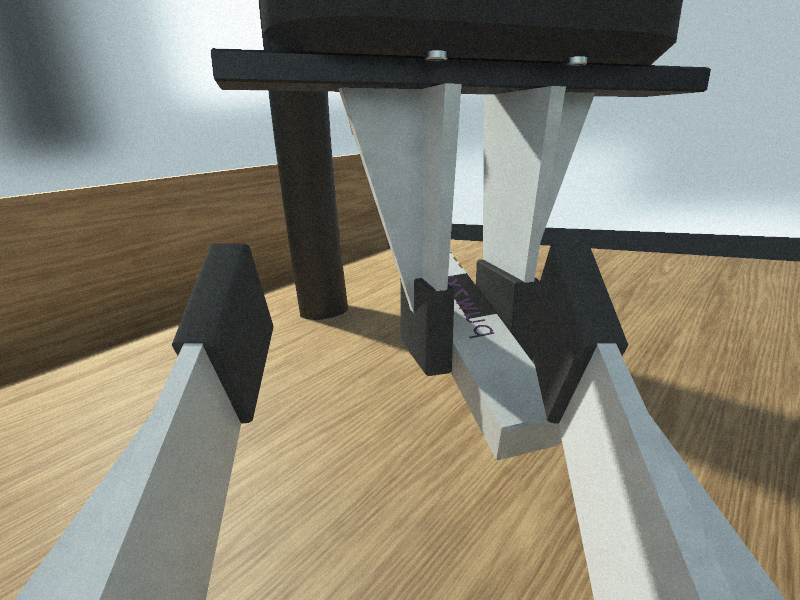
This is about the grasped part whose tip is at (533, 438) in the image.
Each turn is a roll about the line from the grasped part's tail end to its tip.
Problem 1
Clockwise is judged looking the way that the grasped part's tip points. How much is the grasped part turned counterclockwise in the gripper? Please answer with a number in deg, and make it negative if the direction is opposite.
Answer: -5

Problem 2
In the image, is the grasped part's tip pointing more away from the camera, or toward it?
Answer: Toward

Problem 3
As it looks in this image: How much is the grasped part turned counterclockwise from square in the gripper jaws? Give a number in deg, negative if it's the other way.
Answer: +5

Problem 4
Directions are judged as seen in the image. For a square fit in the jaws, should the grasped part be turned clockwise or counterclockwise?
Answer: Clockwise
